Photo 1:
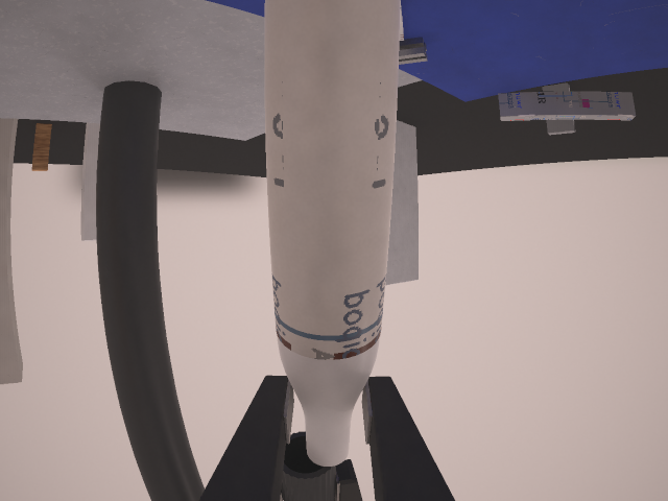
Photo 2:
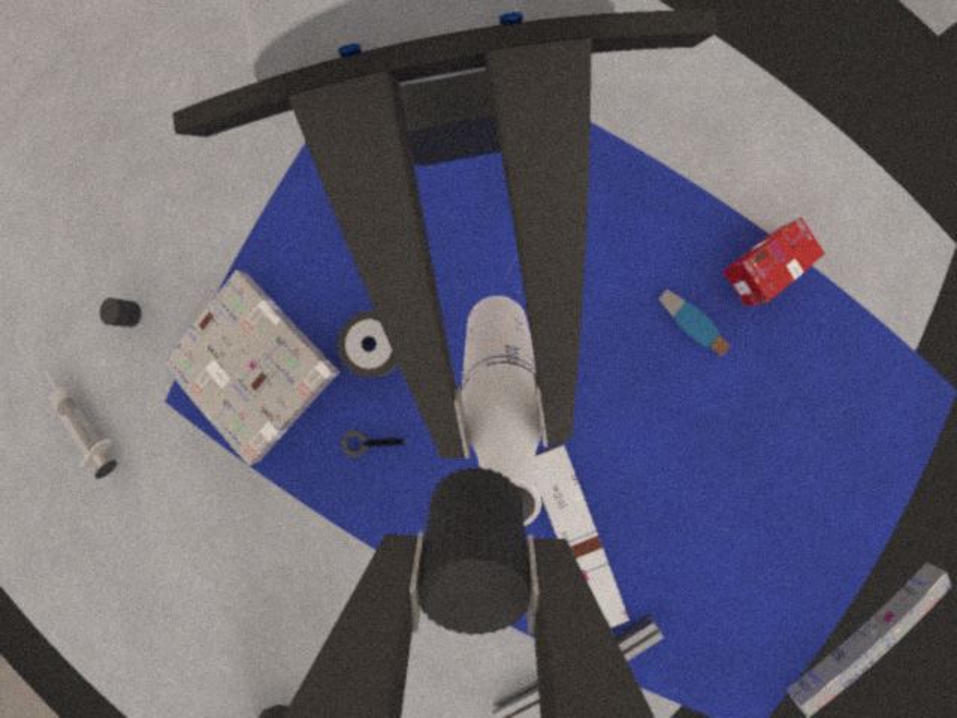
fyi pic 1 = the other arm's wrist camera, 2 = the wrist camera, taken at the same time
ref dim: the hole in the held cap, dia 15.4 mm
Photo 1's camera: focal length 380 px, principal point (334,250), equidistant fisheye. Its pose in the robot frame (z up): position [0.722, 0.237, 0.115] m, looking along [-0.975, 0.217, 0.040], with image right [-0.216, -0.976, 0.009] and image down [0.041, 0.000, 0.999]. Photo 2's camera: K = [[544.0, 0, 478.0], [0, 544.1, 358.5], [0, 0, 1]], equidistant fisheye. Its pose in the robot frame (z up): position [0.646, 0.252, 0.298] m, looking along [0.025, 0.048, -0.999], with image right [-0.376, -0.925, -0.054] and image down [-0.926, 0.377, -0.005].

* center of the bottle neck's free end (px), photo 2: (509,506)
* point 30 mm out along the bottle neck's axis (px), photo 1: (327,493)

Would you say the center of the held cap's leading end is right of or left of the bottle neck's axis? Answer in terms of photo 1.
left
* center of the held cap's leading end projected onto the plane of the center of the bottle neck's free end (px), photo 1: (305,453)

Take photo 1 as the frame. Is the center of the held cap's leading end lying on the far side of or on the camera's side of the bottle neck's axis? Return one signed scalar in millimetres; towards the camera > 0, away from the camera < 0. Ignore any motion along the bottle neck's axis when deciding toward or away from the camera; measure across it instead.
+1.2

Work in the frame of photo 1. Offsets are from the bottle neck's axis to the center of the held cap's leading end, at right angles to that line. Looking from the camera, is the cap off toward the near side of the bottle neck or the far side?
Near side
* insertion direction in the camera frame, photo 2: [0.01, -0.37, 0.93]
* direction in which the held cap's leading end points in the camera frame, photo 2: [0.01, -0.37, 0.93]
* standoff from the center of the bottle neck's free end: 0.1 mm
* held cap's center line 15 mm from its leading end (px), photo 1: (307,477)
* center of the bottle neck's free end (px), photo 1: (327,450)
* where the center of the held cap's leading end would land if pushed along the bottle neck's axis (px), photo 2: (476,504)
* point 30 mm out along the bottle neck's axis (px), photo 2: (516,608)
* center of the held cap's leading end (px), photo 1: (305,454)
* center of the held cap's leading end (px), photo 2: (476,505)
